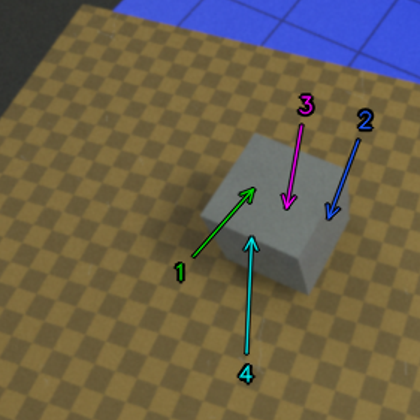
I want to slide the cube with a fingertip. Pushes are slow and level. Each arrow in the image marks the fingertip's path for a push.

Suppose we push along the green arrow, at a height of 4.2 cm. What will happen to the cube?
It slides, and turns clockwise by about 20° (seen from above).
